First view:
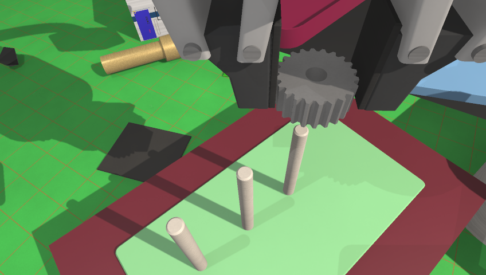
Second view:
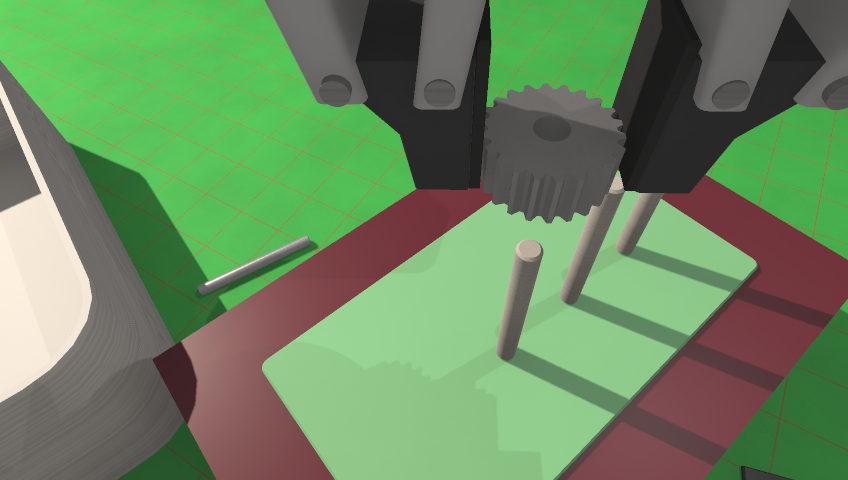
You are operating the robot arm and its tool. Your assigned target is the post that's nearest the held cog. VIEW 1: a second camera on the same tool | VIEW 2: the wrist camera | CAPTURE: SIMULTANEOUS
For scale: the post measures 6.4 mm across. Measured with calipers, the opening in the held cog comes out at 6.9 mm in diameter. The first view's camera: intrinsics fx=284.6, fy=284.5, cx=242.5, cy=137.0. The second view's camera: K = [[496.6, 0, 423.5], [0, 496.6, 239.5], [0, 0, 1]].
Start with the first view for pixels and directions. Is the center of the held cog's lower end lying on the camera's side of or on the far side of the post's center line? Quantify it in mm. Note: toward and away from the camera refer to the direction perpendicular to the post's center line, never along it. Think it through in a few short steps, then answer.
The first view: leading end at (310, 98), post at (301, 129)
The second view: leading end at (542, 171), post at (530, 248)
Let g be the gap along the axis, d the offset away from the first view's camera, and s the offset to the right in the first view
s ≈ 1.0 mm
In the first view it looks 11.2 mm out along the axis: 0.62 g + 0.78 d - 0.01 s = 11.2
In the second view it looks 15.7 mm out along the axis: 0.59 g - 0.81 d - 0.02 s = 15.7
Solving: g = 22.2 mm, d = -3.3 mm
Answer: camera's side, 3.3 mm
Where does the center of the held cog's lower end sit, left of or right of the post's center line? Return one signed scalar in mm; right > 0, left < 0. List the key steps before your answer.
Leading end at (310, 98), post at (301, 129)
Gap along the axis ≈ 22.1 mm
Pushed straight on, it lands at (302, 136)
Its miss has a component of 2.6 px right
Scale that way ≈ 2.45 px/mm
Offset = 2.6 / 2.45 = 1.1 mm
Answer: 1.1
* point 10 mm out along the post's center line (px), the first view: (304, 113)
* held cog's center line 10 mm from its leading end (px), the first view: (315, 77)
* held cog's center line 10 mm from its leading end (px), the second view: (551, 133)
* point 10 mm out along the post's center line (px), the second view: (536, 222)
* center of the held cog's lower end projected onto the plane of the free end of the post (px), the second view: (527, 236)
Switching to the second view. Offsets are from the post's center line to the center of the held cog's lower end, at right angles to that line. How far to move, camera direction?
3.3 mm toward the camera.
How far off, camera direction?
3.3 mm too far from the camera.
